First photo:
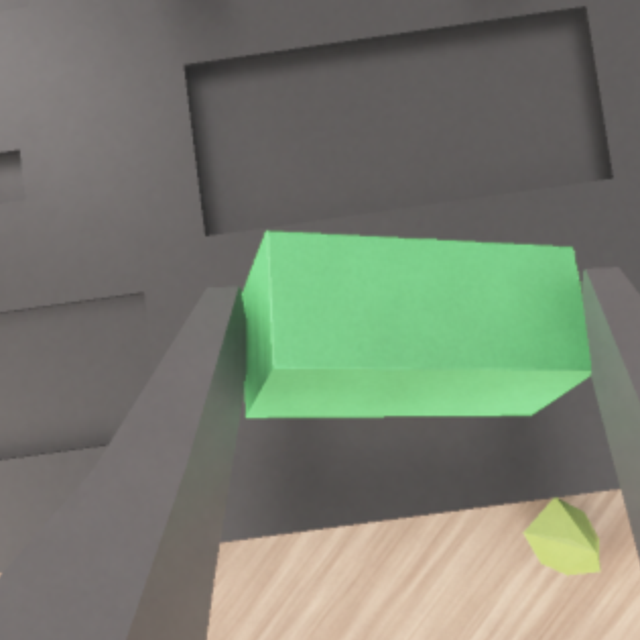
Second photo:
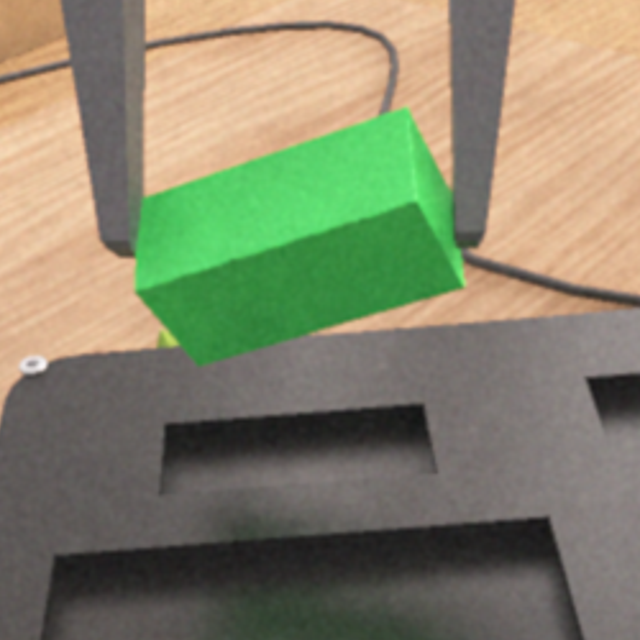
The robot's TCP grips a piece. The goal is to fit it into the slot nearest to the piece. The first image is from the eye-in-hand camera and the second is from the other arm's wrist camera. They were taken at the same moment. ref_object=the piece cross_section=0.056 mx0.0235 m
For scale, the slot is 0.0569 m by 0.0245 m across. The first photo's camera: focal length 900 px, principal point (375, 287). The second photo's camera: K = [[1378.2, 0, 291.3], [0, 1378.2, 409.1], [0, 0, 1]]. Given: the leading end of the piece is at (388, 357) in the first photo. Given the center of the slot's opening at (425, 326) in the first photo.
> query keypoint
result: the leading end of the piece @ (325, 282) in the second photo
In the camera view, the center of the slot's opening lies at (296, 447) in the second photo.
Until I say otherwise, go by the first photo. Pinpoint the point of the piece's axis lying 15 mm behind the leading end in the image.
(413, 328)

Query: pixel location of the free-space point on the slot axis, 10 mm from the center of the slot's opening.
(426, 325)

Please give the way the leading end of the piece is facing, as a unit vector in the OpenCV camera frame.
[-0.28, 0.41, 0.87]

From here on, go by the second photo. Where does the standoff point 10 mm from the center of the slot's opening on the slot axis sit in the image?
(292, 409)

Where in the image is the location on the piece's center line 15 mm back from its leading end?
(294, 237)

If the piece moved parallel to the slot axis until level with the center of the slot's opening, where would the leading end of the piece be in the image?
(335, 428)

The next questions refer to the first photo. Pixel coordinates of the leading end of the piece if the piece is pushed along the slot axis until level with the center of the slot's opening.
(391, 355)

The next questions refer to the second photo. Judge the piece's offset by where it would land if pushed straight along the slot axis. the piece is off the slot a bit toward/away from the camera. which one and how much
away, 5.5 mm

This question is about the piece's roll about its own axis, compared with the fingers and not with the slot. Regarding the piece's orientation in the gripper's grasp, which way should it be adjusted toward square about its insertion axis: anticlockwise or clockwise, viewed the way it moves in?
Clockwise

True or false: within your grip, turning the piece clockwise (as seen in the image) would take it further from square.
False

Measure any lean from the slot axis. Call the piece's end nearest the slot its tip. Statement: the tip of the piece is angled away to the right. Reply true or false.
true

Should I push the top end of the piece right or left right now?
Right

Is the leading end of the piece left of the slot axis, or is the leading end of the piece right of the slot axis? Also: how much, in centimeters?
0.88 cm right

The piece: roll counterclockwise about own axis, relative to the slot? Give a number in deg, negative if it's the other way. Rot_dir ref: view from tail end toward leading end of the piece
-5

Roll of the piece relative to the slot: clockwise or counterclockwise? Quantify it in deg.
5 degrees clockwise

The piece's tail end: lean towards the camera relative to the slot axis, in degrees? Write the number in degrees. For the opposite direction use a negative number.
19

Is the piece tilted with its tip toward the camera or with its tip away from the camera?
It's tilted 19° with its tip away from the camera.
